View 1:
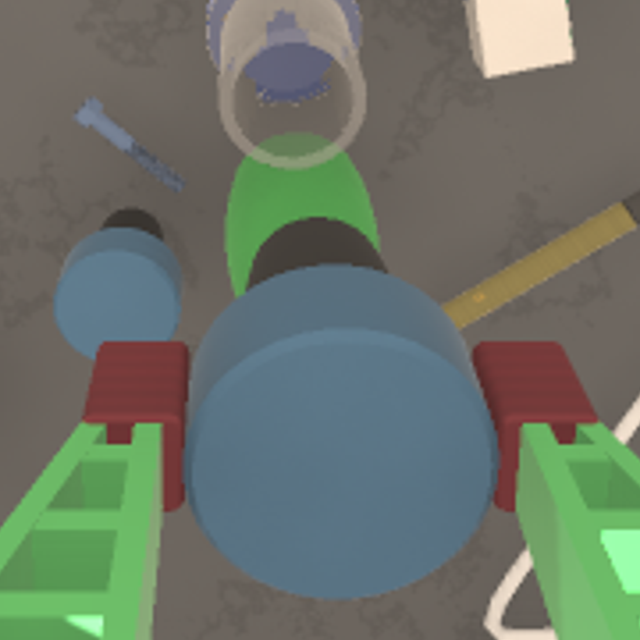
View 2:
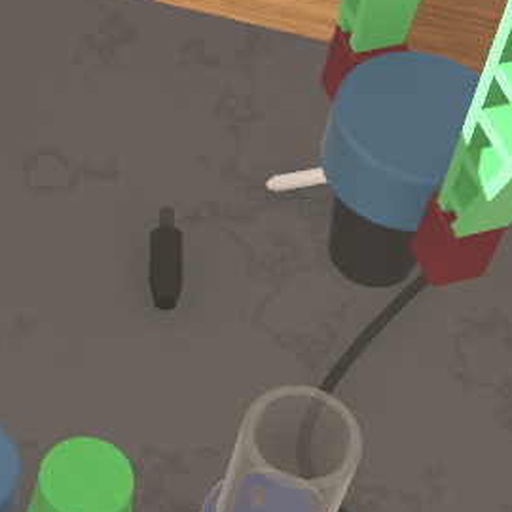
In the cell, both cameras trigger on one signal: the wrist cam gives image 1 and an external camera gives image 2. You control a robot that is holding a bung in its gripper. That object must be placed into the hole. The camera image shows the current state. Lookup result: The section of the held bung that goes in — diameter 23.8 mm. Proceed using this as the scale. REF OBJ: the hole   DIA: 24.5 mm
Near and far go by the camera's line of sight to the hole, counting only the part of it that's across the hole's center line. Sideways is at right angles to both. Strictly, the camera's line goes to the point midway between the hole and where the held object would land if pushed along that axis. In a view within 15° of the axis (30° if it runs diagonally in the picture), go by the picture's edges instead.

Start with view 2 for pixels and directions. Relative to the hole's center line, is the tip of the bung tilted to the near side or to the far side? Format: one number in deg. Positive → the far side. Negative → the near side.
0.0
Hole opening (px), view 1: x=292, y=100
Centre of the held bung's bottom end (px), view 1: x=316, y=278
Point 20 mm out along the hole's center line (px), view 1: x=297, y=135
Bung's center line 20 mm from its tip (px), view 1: x=326, y=352
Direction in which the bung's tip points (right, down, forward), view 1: [-0.01, -0.29, 0.96]
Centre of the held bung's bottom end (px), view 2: x=371, y=251
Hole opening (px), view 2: x=302, y=436
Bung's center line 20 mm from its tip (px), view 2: x=393, y=192
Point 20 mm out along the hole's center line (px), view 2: x=317, y=394
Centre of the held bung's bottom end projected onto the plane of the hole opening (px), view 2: x=303, y=436
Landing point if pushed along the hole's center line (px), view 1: x=293, y=99
